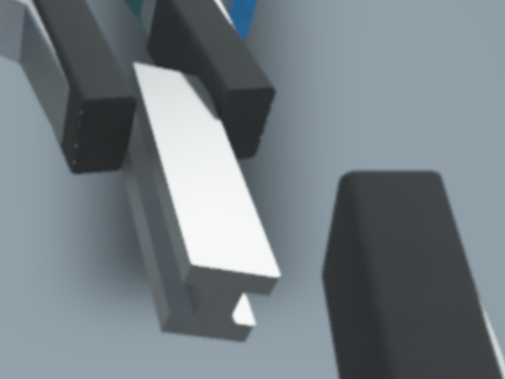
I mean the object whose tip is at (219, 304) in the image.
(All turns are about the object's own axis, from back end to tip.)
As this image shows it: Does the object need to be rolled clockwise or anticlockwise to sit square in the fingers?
Anticlockwise
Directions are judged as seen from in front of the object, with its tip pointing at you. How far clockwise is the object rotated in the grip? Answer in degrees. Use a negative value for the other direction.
10
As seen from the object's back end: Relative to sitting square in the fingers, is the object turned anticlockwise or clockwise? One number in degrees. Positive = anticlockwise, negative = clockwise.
10
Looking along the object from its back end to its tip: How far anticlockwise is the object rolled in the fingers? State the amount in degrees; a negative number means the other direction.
10
